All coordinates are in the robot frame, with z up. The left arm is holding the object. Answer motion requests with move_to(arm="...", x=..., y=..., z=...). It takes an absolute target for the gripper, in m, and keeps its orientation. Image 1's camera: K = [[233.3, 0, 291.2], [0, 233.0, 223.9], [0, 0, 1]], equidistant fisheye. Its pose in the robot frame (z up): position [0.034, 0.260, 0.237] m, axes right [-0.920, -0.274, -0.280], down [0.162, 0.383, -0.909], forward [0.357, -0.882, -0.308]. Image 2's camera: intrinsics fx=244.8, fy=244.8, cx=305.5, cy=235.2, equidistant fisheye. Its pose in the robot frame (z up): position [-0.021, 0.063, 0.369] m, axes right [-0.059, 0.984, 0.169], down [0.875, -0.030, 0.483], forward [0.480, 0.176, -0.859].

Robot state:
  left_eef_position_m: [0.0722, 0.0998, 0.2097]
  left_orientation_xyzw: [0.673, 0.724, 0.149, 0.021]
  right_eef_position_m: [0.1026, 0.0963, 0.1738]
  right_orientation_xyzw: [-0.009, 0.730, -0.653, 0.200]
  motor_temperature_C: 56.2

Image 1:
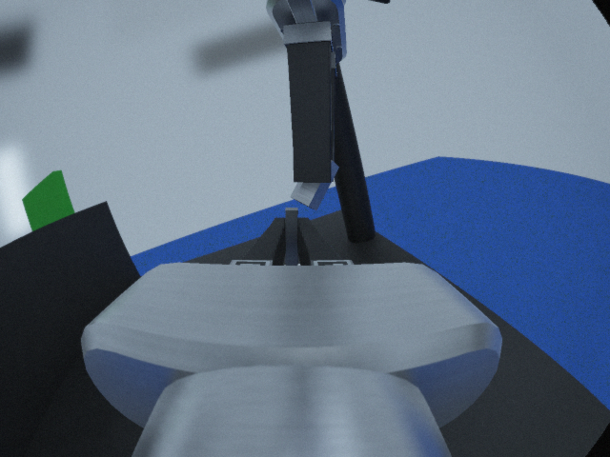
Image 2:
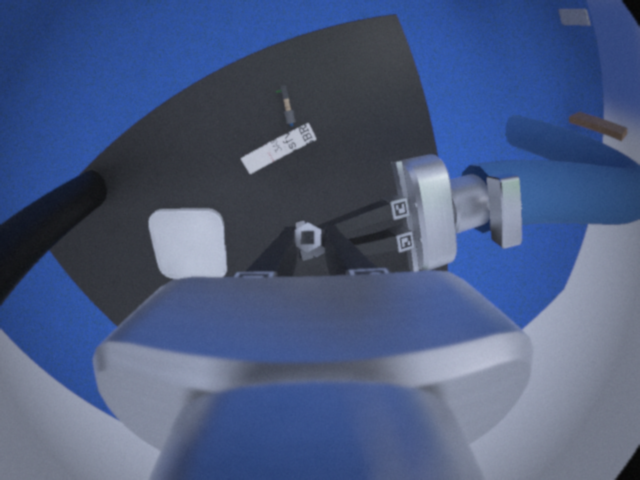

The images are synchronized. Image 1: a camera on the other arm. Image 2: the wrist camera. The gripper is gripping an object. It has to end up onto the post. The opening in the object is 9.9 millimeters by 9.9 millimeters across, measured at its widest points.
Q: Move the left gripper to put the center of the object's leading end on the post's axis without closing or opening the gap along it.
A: move_to(arm="left", x=0.0827, y=0.0920, z=0.2116)
